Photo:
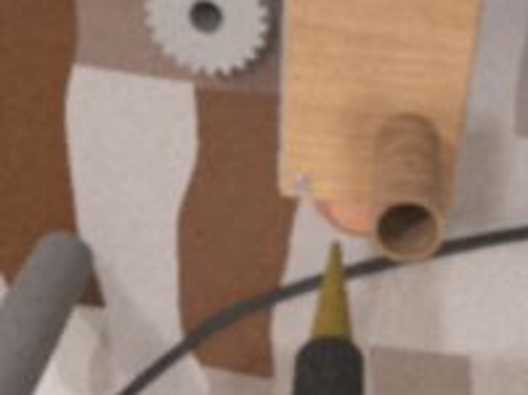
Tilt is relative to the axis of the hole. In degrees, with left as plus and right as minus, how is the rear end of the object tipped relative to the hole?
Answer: -2°

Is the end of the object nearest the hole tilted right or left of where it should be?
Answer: left

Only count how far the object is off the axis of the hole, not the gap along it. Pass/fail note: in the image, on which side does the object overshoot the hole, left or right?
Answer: Left
